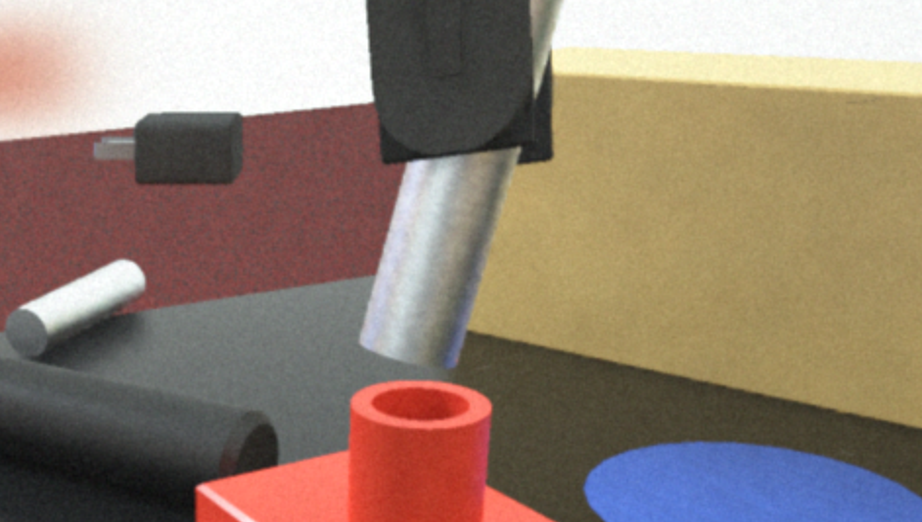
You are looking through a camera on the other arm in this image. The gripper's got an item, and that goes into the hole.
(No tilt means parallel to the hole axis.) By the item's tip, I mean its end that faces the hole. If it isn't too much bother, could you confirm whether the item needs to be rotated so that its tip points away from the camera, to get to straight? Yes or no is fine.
Yes
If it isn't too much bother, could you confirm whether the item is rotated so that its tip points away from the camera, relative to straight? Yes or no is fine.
No
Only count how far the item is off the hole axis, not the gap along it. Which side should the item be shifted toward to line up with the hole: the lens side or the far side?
the far side
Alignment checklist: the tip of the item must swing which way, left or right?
right
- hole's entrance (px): (420, 403)
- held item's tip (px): (407, 352)
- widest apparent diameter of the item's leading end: 100 px
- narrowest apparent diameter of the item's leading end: 18 px
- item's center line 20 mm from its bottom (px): (453, 189)
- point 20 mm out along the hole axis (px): (428, 251)
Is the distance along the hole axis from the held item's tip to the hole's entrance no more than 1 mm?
no
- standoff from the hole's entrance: 9.1 mm
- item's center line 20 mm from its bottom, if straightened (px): (415, 188)
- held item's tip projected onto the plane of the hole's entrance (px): (403, 422)
